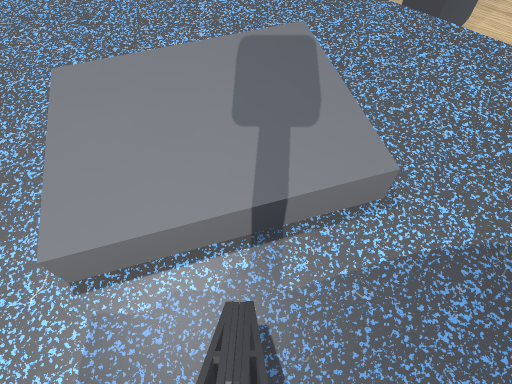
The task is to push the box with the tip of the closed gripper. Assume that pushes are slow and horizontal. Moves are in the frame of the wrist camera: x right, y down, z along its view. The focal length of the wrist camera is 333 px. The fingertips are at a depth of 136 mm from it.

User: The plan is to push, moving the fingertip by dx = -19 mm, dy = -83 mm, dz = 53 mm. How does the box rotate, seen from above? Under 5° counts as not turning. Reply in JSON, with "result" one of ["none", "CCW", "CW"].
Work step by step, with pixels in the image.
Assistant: The push goes from (240, 317) to (211, 135).
In the image, it goes mostly up.
The center of mass is at (206, 129).
The push's line passes through the center of mass.
Pushing up, through the center of mass, slides it with almost no turn.
Answer: {"result": "none"}
